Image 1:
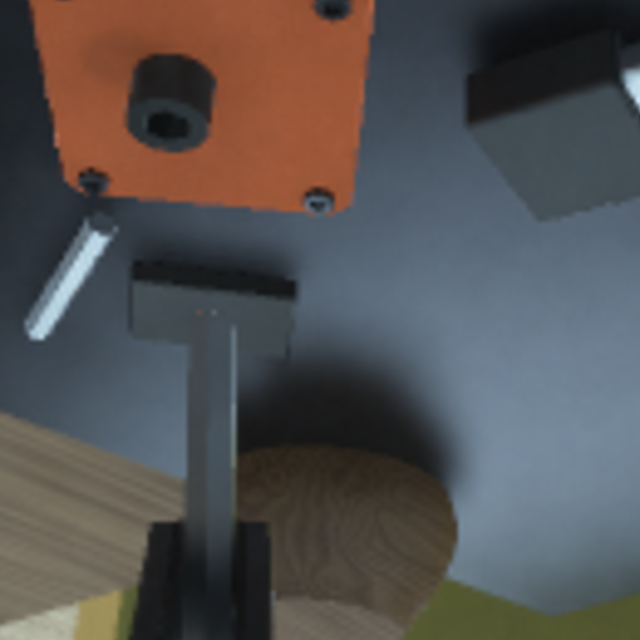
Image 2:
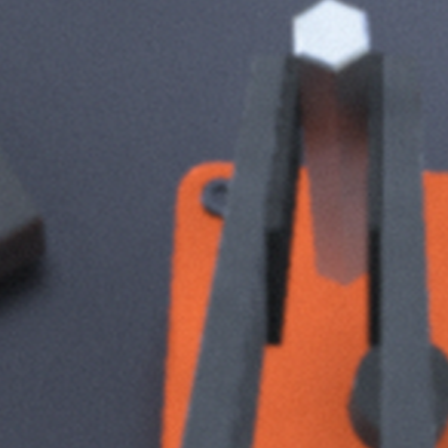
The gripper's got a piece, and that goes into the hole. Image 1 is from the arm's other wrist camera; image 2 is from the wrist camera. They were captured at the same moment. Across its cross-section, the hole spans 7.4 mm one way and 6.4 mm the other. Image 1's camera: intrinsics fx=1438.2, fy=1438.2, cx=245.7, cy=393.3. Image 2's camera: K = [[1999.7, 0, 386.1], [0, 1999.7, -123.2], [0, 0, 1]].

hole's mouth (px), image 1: (166,126)
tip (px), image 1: (212,321)
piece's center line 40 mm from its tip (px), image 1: (209,591)
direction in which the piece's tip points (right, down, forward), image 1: [0.00, -0.87, 0.50]
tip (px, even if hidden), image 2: (343,256)
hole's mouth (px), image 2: (406,385)
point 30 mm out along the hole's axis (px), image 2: (438,288)
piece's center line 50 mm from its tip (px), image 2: (332,50)
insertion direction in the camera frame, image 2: [-0.11, 0.55, 0.83]
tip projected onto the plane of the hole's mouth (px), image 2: (320,358)
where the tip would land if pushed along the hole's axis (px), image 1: (236,144)

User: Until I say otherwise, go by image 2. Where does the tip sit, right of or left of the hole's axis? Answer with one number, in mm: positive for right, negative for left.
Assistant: -10.7

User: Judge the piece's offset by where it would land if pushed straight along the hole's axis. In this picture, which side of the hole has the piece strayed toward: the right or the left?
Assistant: It has strayed toward the left.

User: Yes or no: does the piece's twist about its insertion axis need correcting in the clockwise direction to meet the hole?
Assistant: Yes

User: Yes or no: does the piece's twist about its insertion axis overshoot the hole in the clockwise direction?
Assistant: No

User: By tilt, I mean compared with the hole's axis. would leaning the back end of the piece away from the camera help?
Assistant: yes

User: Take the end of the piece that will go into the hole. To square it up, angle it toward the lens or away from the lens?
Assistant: Toward the lens

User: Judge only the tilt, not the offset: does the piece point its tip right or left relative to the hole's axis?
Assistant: right

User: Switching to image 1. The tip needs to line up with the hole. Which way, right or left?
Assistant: left

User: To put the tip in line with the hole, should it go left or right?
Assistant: left
